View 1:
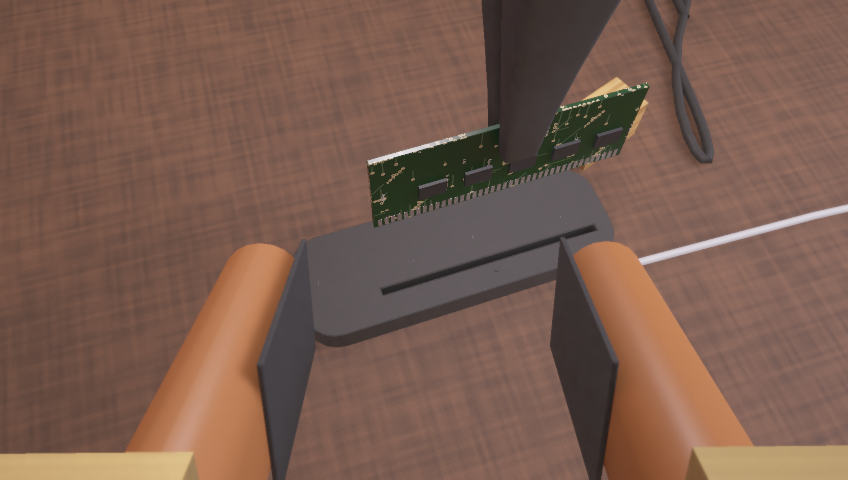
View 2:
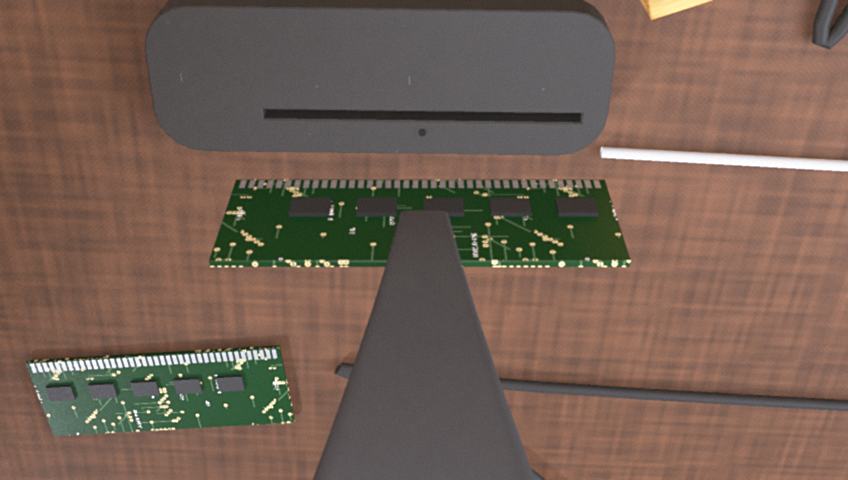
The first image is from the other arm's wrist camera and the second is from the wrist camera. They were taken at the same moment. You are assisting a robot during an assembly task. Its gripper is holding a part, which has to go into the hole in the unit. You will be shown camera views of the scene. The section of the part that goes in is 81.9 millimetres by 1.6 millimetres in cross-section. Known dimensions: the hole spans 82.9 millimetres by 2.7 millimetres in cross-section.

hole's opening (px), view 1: (491, 258)
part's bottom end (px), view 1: (500, 188)
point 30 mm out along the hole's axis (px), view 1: (501, 215)
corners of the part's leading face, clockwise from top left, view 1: (378, 222), (611, 152), (613, 156), (380, 226)
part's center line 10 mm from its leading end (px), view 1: (503, 169)
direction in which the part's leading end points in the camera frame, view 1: [-0.02, 0.49, 0.87]
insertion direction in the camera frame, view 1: [-0.02, 0.49, 0.87]
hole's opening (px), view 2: (422, 116)
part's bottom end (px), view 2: (420, 182)
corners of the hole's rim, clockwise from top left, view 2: (266, 109), (578, 113), (577, 123), (267, 119)
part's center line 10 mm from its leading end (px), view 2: (420, 205)
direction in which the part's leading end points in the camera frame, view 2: [0.00, -0.54, 0.84]
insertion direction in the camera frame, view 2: [0.00, -0.54, 0.84]
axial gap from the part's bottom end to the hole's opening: 41.0 mm
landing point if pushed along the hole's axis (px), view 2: (420, 103)
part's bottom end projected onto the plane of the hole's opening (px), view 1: (487, 250)

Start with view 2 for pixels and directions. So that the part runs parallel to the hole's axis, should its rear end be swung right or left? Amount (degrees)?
0 degrees

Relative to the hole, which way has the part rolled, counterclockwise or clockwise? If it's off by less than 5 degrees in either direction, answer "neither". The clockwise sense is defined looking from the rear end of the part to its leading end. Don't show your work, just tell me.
neither

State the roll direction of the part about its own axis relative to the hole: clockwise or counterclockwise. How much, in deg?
counterclockwise, 1 degree

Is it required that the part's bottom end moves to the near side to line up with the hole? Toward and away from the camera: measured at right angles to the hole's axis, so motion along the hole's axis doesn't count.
no

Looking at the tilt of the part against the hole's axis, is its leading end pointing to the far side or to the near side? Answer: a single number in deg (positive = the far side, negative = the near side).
0

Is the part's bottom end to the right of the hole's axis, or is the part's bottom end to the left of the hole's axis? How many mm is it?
left, 0.4 mm

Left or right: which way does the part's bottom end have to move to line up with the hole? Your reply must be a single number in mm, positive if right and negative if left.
0.4

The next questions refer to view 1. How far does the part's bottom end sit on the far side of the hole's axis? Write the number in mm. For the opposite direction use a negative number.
2.8

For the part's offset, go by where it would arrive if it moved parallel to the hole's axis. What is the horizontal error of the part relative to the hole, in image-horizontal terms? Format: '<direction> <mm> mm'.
left 2.3 mm

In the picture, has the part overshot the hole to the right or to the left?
It has overshot to the left.
